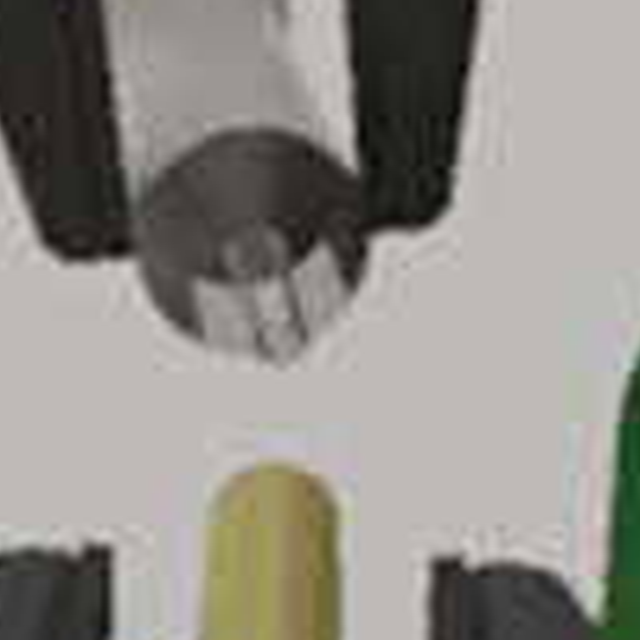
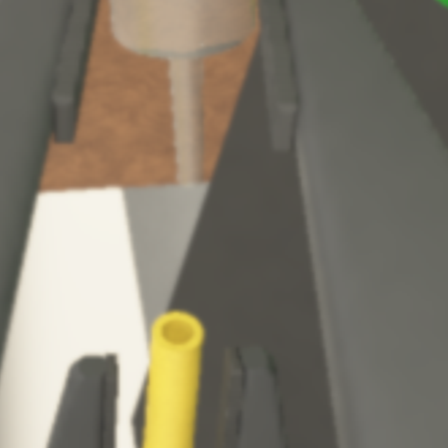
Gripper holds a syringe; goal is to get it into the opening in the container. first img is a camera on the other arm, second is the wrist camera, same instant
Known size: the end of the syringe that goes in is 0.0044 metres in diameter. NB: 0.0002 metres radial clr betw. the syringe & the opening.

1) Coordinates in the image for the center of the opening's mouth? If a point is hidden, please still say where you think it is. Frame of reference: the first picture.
[273, 522]

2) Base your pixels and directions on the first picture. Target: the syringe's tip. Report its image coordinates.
[282, 343]

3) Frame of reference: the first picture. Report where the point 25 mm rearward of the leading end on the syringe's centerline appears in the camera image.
[252, 240]

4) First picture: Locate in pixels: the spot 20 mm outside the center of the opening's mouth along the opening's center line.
[277, 392]

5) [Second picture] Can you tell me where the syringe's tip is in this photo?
[191, 179]

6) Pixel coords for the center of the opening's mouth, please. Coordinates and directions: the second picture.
[177, 331]

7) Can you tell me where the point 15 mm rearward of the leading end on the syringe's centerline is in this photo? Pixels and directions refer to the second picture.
[186, 83]

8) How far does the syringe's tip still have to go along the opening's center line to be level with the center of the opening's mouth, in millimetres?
28 mm

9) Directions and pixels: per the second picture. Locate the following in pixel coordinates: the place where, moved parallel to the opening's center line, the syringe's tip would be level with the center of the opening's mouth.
[179, 334]

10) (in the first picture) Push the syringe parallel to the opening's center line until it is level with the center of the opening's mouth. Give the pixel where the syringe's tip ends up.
[277, 514]

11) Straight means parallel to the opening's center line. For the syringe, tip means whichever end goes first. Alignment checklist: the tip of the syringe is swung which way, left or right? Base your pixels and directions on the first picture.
right

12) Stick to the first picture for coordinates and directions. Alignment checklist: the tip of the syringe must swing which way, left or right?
left

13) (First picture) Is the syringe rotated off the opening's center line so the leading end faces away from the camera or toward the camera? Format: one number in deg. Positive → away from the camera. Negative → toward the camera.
-2

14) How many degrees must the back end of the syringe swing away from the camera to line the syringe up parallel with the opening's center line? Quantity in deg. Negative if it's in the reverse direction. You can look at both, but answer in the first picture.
-2

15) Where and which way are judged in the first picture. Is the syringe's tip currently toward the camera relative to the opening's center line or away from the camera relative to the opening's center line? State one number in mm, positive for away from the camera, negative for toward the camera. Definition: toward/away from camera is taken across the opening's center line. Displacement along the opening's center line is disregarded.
0
